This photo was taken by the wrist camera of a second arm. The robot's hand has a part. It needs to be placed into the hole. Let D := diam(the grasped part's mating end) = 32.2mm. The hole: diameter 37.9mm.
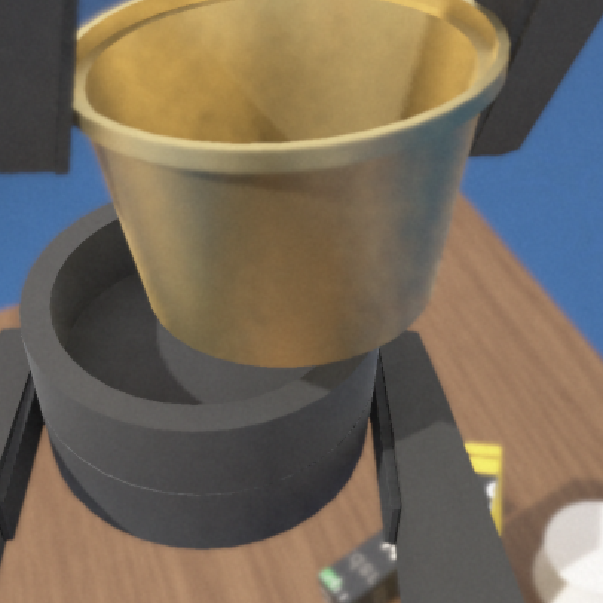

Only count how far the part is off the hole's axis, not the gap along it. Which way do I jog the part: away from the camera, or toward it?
away

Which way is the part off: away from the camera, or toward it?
toward

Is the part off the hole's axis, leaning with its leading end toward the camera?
Yes

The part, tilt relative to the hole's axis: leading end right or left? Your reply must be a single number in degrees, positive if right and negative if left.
4

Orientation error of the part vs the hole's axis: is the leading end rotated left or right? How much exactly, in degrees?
4° right

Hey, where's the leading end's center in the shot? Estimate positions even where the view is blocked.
(290, 274)

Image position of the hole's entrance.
(202, 290)

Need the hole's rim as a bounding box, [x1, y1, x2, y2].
[50, 199, 353, 403]

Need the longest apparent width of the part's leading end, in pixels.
287

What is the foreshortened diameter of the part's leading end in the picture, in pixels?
165

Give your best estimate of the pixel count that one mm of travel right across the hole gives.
8.0

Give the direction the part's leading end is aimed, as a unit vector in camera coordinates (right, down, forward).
[0.07, 0.76, 0.65]

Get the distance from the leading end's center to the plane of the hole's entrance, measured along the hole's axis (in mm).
9.0

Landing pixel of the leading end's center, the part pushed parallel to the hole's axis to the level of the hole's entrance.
(288, 330)

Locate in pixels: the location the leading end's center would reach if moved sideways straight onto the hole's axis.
(199, 234)
